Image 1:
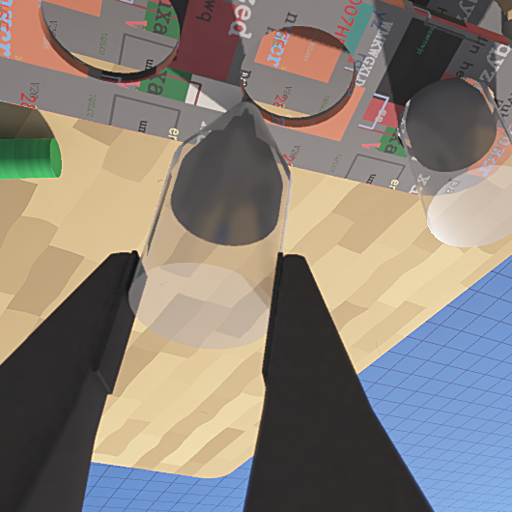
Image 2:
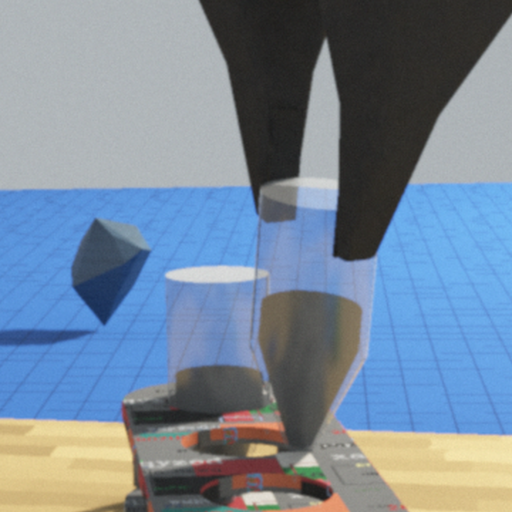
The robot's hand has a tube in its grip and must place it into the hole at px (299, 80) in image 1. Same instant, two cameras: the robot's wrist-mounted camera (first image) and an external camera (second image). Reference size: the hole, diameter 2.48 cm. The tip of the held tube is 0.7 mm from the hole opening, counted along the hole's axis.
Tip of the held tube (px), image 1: (246, 113)
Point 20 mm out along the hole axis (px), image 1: (308, 138)
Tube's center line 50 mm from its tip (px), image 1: (207, 292)
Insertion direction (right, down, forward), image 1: [-0.17, -0.75, 0.64]
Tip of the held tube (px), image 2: (299, 446)
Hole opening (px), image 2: (240, 441)
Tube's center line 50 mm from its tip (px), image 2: (319, 210)
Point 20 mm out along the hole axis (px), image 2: (239, 347)
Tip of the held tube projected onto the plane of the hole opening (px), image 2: (299, 449)
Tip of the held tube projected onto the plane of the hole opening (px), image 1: (246, 111)

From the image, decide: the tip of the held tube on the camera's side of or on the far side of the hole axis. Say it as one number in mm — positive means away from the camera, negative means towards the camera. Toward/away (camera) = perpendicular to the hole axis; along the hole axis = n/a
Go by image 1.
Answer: 6.9

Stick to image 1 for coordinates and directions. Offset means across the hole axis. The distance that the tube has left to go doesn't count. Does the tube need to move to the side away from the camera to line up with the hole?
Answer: No

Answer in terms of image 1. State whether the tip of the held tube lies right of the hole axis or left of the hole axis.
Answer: Left

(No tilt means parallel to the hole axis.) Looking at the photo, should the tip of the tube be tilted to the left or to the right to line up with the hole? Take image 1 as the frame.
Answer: To the left.

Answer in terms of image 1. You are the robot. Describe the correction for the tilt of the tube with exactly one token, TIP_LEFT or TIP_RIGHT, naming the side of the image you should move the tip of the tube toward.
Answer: TIP_LEFT

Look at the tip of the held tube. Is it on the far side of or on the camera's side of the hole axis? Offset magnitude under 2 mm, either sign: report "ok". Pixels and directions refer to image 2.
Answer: Camera's side

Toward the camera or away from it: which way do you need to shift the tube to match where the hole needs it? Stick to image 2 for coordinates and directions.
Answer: Away
